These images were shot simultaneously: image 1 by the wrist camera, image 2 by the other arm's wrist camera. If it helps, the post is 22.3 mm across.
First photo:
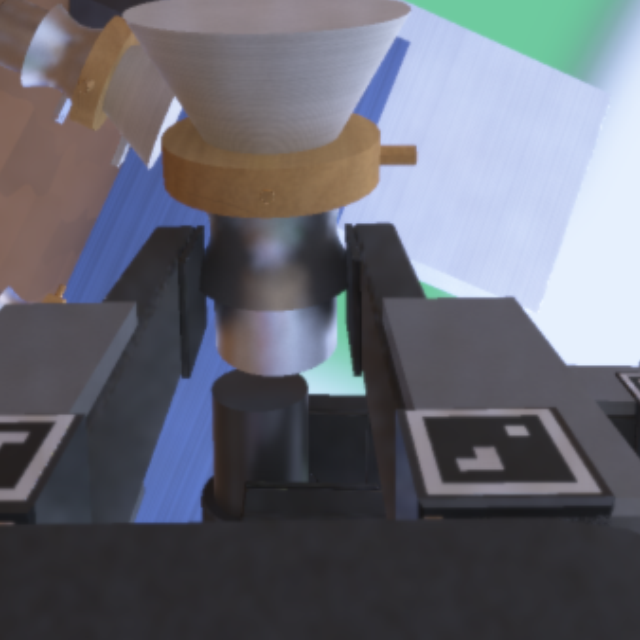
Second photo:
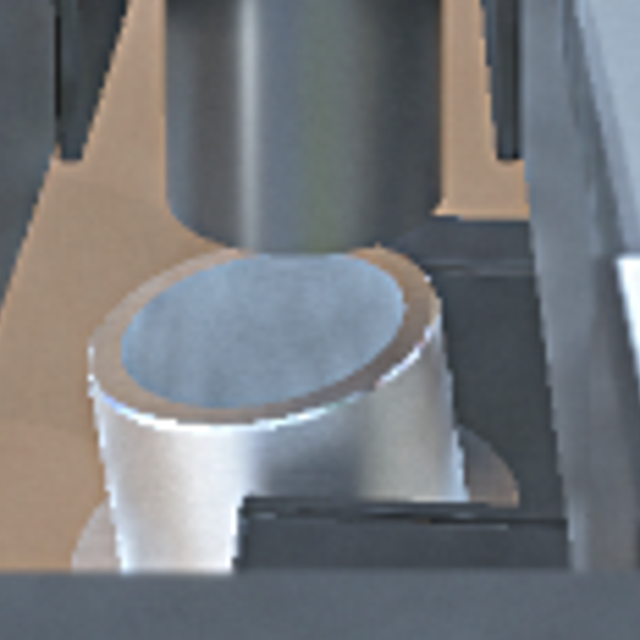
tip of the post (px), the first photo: (259, 387)
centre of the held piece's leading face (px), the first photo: (276, 341)
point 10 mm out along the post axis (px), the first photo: (259, 346)
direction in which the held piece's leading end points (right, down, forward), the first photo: [0.02, 0.96, 0.29]
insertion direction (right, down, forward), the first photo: [0.01, 0.99, 0.16]
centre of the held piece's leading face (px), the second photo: (262, 324)
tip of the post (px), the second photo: (305, 187)
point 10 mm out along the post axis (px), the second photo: (306, 303)
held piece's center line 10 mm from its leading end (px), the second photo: (280, 438)
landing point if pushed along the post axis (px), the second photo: (261, 210)
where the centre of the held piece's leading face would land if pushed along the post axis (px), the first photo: (277, 380)
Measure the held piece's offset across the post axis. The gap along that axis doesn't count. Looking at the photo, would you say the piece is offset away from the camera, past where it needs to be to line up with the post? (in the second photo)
No
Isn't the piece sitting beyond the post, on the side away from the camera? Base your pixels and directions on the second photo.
No
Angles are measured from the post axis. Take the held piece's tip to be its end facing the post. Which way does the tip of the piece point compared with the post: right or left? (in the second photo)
Left
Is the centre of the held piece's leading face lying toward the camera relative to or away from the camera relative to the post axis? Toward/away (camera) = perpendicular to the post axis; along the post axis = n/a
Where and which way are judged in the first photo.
away
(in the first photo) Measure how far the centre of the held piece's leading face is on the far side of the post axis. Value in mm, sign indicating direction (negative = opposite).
3
